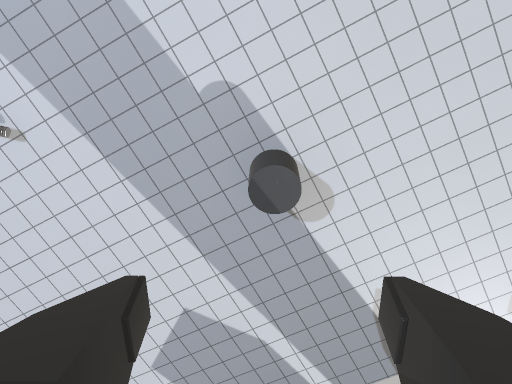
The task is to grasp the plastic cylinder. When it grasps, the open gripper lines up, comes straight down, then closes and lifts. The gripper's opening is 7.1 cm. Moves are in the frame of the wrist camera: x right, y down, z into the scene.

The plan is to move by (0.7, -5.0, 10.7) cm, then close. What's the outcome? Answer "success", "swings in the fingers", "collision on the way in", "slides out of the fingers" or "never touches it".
success

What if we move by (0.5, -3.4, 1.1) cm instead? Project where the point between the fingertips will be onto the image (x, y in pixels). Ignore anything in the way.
(277, 185)

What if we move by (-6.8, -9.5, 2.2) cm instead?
(71, 14)

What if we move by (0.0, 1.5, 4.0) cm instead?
(262, 310)

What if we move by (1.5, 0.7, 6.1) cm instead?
(295, 279)
